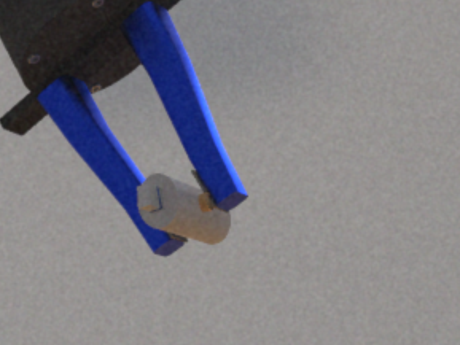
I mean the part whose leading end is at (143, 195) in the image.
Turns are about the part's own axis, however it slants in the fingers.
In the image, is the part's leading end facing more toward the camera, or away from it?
Toward
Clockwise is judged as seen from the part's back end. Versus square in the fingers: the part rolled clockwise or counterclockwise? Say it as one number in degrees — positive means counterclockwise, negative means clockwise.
+19
